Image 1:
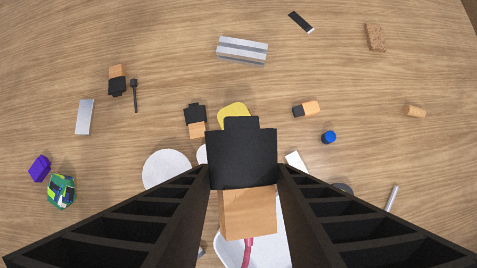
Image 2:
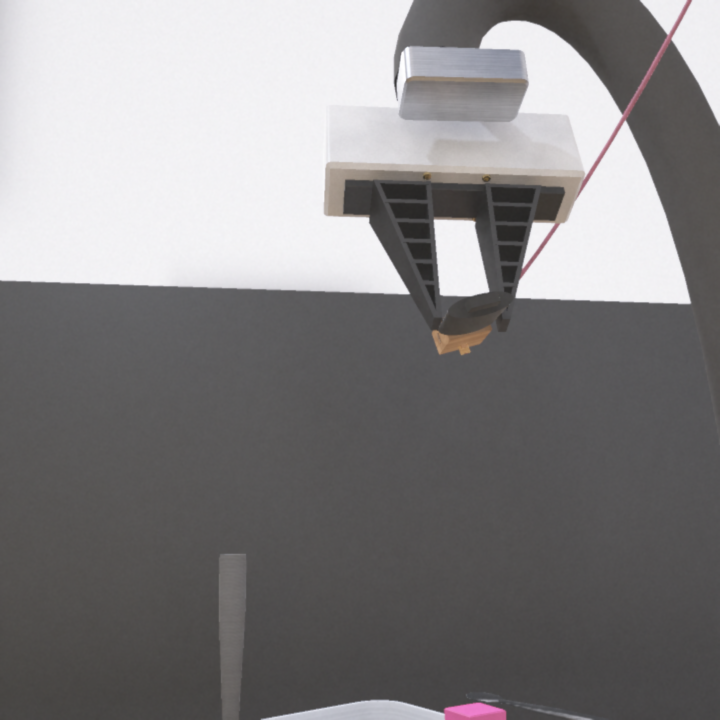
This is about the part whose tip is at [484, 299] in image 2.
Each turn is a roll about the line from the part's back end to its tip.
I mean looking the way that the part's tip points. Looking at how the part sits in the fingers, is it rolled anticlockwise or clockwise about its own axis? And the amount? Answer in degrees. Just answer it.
Clockwise, 17°

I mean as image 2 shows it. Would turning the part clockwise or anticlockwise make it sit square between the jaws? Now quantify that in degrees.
Clockwise, 17°

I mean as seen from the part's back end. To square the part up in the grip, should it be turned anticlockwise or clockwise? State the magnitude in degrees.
Anticlockwise, 17°

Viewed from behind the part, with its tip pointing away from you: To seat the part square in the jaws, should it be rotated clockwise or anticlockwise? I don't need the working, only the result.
Anticlockwise
